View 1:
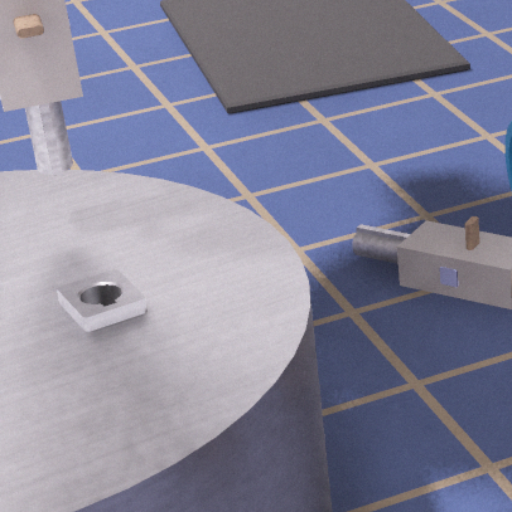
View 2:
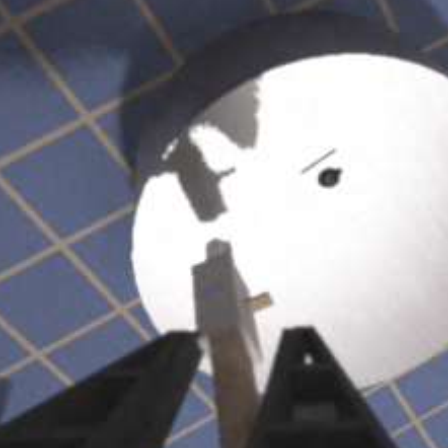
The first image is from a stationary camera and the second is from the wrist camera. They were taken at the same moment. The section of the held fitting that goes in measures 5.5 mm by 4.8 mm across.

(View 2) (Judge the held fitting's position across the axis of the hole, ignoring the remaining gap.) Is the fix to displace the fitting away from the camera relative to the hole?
No
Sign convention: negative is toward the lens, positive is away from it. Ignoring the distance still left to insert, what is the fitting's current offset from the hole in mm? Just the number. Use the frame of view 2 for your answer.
4.5
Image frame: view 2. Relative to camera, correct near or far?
Near
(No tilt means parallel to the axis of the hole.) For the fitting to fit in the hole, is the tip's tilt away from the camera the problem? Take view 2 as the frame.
No
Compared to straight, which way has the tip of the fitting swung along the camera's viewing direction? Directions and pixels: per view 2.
Toward the camera
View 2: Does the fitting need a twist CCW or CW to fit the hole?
It needs a 14° twist CCW.
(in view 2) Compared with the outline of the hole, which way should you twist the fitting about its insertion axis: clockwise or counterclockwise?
Twist it counterclockwise.
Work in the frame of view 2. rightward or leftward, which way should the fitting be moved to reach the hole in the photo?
rightward
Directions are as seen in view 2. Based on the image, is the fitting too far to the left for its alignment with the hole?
Yes
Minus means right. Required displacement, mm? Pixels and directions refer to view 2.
-26.3 mm
